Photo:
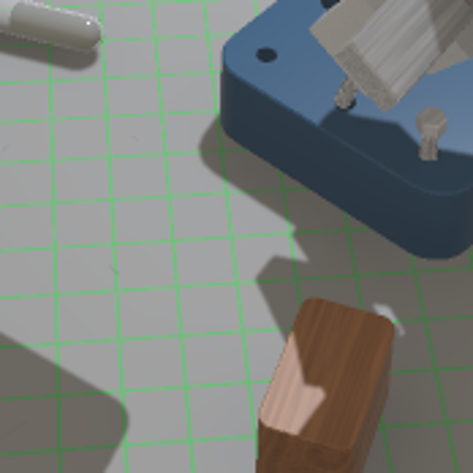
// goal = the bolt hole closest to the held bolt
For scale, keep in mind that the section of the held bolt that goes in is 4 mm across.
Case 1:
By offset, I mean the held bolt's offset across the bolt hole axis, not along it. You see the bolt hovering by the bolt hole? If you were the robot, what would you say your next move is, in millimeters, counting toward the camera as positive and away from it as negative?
-2.0 mm

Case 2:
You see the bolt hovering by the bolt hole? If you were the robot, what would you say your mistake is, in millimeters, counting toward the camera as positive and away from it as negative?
+2.0 mm

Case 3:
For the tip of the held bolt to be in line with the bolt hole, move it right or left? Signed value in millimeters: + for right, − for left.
0.9

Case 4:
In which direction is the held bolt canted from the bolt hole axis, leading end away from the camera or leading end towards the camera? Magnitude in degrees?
Hard to tell from this view: probably between 2 deg towards and 26 deg away. A closer look or another angle would help.

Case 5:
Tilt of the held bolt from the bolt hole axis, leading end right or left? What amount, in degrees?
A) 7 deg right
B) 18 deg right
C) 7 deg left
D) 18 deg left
D

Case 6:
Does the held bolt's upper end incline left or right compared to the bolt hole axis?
Right
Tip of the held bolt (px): [341, 101]
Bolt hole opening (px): [345, 102]
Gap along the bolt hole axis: 2.1 mm
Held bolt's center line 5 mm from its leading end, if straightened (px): [342, 86]
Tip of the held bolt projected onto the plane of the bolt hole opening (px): [341, 108]
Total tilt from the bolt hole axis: 18 deg
